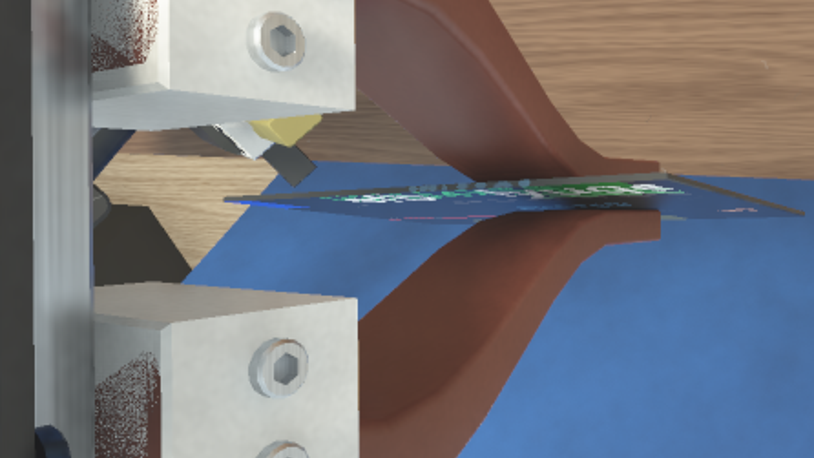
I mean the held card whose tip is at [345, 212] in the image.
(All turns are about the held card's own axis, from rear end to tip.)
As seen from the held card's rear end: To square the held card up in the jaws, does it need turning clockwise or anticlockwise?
Anticlockwise
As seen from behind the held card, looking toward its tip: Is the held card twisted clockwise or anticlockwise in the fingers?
Clockwise
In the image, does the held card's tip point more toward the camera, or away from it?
Away
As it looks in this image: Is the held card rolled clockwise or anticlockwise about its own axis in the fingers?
Clockwise
